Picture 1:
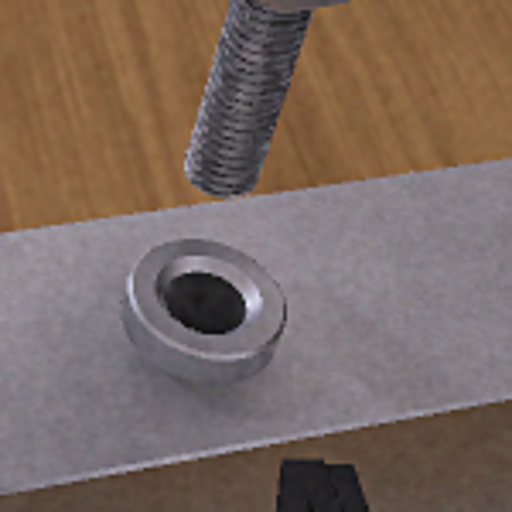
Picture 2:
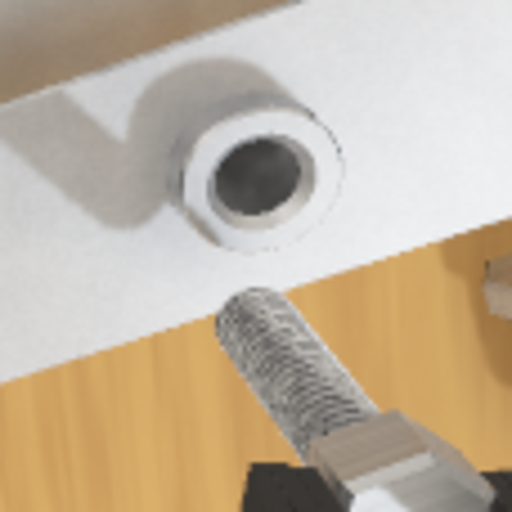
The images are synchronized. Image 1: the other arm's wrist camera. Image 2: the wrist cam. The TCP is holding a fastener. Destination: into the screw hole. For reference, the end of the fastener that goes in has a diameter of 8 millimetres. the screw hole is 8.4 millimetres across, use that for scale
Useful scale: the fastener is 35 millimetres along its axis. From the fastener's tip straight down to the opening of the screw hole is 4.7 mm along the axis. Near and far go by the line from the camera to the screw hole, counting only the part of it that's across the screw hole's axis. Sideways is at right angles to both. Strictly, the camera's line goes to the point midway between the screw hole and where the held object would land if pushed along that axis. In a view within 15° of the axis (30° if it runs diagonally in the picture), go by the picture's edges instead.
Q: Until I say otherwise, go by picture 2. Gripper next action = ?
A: Move the fastener 9 mm to the right and 10 mm toward the viewer. Then guide it straight in.
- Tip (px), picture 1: (220, 173)
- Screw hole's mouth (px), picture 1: (208, 295)
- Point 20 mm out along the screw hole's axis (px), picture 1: (254, 152)
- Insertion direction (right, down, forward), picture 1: [-0.10, 0.74, 0.67]
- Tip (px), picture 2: (252, 320)
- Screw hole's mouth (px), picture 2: (261, 182)
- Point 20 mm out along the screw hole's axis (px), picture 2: (344, 280)
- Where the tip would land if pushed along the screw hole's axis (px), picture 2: (235, 296)
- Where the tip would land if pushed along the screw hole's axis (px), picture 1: (210, 205)
